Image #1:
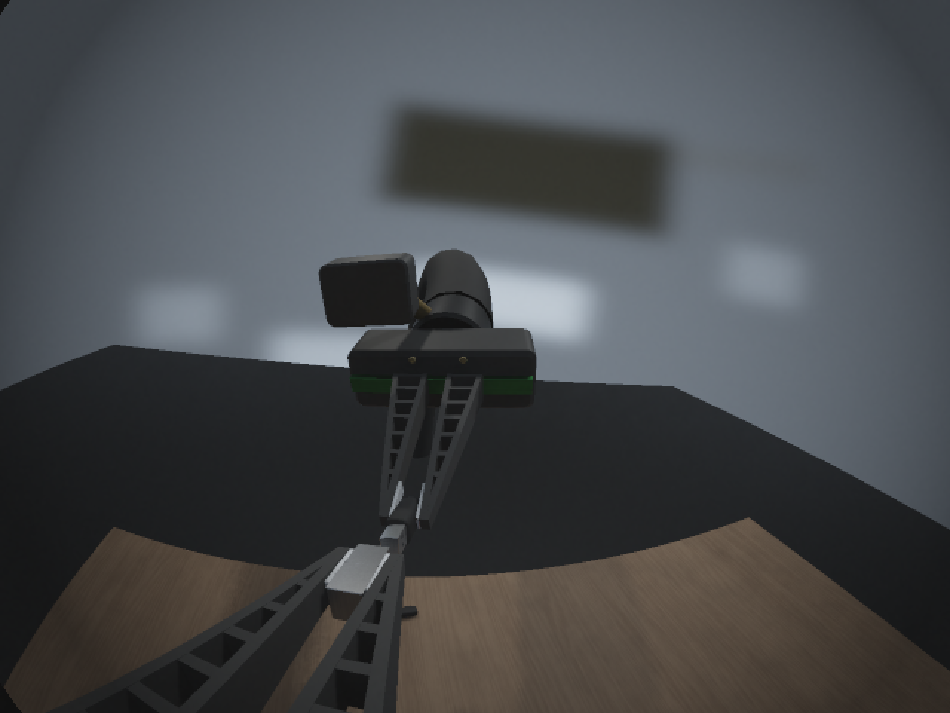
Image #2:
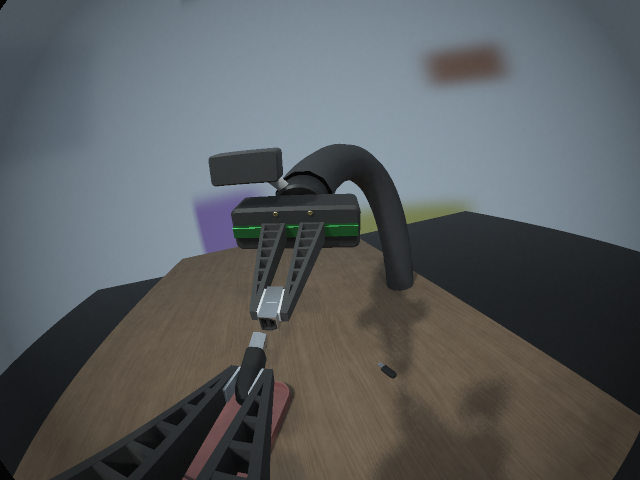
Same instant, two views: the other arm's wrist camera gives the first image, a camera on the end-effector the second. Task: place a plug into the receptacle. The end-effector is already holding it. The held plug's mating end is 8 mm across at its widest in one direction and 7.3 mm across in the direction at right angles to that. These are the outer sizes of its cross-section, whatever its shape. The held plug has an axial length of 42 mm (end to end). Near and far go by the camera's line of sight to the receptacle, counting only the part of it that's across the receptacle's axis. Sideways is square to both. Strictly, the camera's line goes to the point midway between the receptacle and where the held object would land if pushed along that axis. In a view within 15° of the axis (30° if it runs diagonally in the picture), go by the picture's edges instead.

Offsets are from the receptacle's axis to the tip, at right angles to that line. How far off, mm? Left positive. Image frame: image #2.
2.2 mm
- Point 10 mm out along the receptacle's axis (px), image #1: (383, 547)
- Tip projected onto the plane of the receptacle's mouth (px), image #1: (381, 559)
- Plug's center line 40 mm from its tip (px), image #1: (412, 507)
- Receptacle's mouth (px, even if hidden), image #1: (375, 559)
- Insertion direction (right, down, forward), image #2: [0.00, -0.45, 0.89]
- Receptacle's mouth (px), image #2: (268, 324)
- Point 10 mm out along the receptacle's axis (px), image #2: (265, 337)
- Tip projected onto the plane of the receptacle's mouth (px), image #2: (264, 323)
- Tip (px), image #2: (261, 336)
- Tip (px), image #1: (389, 546)
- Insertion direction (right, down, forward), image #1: [-0.01, -0.03, -1.00]
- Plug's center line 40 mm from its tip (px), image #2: (245, 399)
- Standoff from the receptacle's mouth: 10.2 mm
